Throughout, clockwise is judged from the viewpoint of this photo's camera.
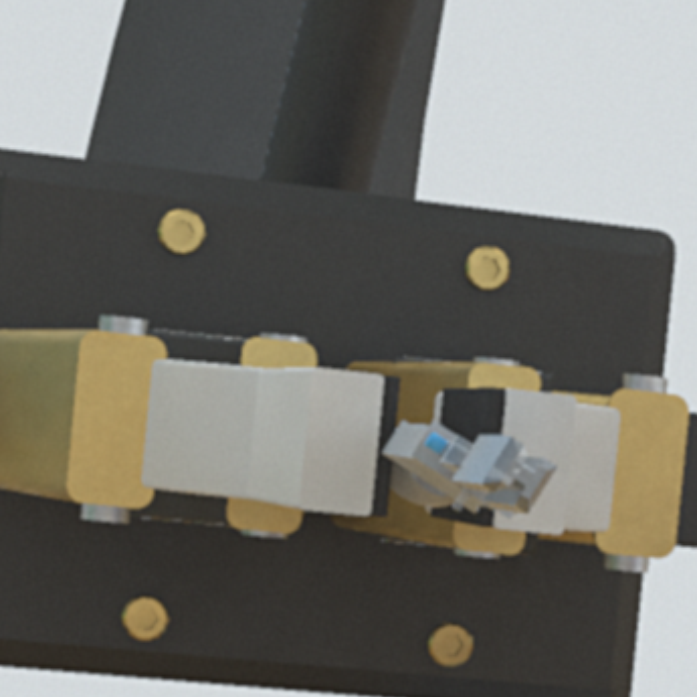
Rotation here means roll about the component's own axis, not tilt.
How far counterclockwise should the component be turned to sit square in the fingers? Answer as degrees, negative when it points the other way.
27
